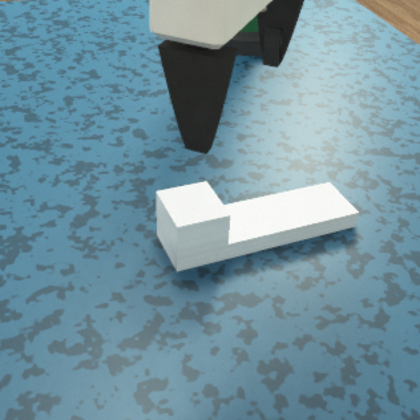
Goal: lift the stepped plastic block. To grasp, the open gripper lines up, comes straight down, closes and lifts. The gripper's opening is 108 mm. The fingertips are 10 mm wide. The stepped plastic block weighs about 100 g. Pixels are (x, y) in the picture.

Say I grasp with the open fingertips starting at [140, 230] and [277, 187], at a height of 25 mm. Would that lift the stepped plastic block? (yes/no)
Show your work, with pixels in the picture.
Way in: clear.
The fingers overlap it by 12 mm from their tips.
Width at the pads: 37 mm
Once gripped, the pads press on it about 5° from head-on.
Weight: about 100 g
Center of mass: [238, 221], 35 mm horizontally from the middle of where it's gripped
The pads can hold that.
Answer: yes
